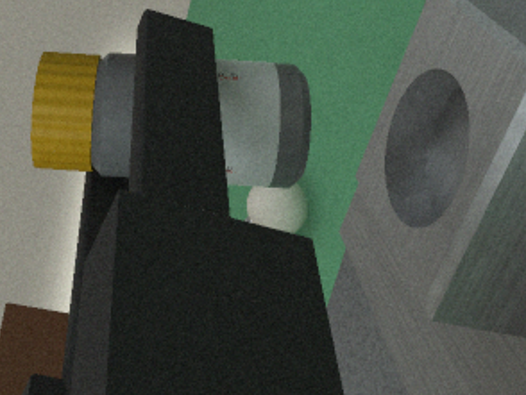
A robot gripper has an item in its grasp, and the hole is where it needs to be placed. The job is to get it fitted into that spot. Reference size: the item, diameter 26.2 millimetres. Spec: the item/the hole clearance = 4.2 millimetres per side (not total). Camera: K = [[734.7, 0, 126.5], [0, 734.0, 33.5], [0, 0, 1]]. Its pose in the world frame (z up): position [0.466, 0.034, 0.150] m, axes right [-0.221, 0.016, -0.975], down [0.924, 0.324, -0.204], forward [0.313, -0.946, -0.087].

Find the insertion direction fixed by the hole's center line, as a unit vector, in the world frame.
[0.00, 0.00, -1.00]
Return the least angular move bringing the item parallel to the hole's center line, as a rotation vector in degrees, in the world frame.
[-4, -10, 0]
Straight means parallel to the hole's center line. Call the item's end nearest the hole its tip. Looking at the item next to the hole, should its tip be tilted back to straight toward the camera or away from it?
Its tip should be tilted back away from the camera.
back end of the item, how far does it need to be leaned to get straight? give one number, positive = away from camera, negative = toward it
-7°
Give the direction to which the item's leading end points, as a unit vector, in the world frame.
[-0.17, 0.07, -0.98]
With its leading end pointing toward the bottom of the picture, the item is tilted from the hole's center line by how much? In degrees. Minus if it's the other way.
-8
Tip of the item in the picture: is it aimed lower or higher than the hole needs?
higher
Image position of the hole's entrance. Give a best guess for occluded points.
(423, 146)
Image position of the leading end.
(299, 126)
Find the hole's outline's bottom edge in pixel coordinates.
(409, 226)
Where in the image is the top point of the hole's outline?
(436, 68)
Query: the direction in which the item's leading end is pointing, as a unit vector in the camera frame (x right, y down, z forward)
[1.00, 0.06, -0.03]
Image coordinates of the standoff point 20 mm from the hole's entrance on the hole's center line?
(335, 129)
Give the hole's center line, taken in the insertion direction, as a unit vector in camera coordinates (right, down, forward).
[0.98, 0.20, 0.09]
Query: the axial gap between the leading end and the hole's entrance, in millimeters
28 mm
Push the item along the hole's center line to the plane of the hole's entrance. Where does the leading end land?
(425, 151)
